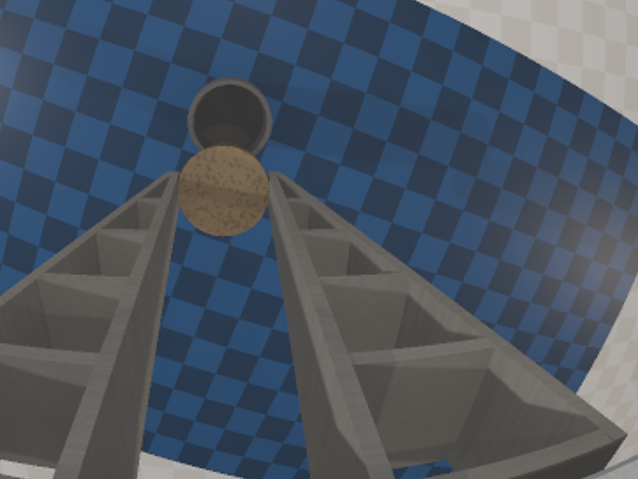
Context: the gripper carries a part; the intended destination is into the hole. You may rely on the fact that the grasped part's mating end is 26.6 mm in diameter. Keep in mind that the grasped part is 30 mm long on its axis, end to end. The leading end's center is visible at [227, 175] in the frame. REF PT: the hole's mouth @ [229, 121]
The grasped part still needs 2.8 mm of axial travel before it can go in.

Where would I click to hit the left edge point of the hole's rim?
[192, 121]
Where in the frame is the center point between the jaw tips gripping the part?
[223, 184]
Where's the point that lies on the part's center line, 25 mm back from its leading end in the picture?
[224, 188]
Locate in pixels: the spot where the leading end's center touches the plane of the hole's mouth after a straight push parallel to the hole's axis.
[227, 174]
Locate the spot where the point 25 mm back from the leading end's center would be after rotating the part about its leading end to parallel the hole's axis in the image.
[227, 189]
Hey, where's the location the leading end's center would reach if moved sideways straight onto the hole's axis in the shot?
[229, 122]
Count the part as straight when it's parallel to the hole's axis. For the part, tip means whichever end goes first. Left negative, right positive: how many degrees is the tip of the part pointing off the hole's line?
2°
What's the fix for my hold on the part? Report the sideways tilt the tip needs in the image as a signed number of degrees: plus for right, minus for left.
-2°
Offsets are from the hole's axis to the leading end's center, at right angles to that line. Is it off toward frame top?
No
